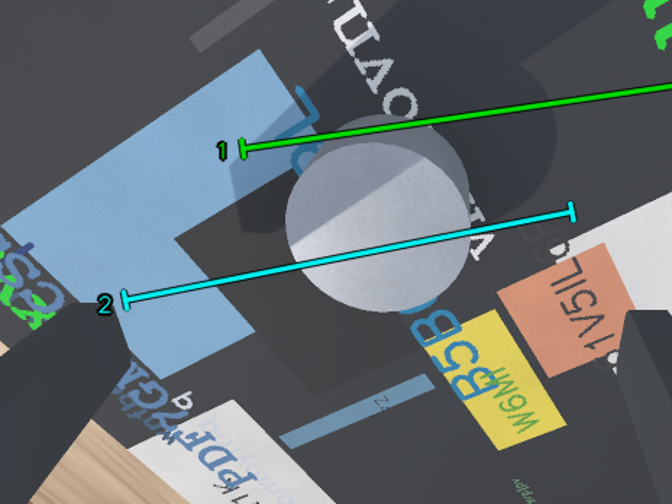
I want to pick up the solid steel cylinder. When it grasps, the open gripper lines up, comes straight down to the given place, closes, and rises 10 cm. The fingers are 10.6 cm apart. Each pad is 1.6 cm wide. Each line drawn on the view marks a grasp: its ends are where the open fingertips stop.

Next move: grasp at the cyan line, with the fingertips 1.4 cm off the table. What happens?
It's held firmly, and lifts cleanly.
